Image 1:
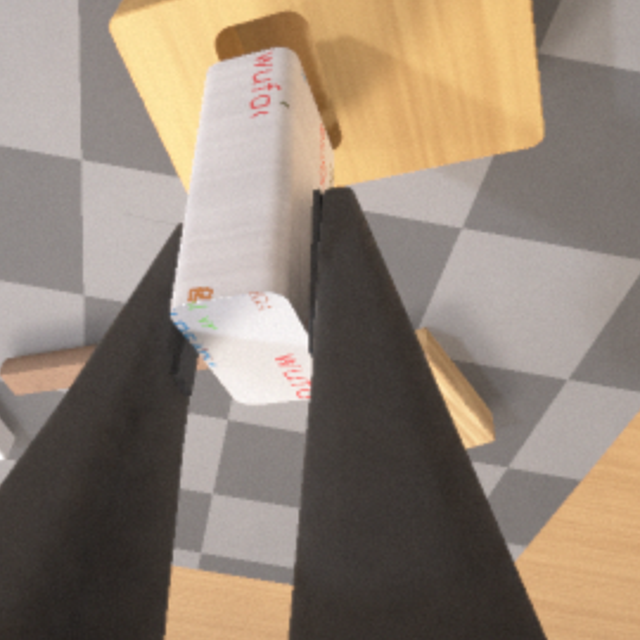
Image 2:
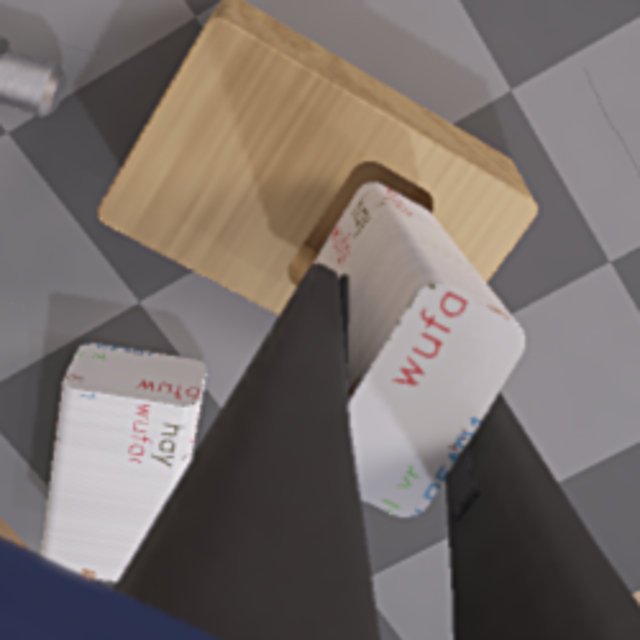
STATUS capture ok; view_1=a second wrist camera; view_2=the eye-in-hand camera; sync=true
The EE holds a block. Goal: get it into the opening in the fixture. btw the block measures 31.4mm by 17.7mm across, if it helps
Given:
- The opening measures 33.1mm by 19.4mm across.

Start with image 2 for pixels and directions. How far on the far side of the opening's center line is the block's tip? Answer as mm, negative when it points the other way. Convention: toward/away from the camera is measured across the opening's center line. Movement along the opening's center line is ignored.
0.5
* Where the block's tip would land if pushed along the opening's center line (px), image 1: (277, 93)
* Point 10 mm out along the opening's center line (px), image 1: (276, 119)
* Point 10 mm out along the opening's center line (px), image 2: (361, 262)
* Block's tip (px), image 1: (273, 118)
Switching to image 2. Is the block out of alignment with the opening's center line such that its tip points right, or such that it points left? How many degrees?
Left, 7°
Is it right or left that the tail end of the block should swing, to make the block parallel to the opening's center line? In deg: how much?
Left, 7°
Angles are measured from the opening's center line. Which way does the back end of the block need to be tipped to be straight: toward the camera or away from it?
The back end needs to be tipped away from the camera.
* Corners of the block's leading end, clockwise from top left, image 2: (366, 176), (441, 218), (360, 351), (284, 312)
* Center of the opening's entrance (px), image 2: (360, 239)
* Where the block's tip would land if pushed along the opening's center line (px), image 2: (361, 241)
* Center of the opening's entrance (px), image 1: (280, 93)
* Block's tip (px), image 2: (363, 265)
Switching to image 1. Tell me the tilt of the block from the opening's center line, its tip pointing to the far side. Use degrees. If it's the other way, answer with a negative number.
-10
